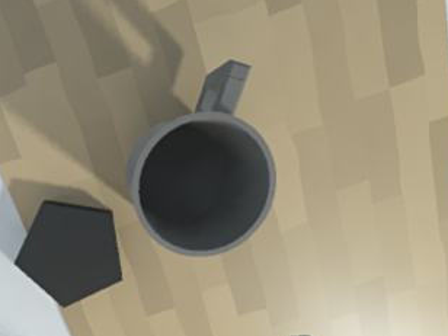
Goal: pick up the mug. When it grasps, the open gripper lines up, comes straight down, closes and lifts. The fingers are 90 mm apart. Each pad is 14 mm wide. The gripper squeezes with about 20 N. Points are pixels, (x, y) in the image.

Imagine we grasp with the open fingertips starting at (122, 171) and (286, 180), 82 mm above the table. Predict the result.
It's held firmly, and lifts cleanly.
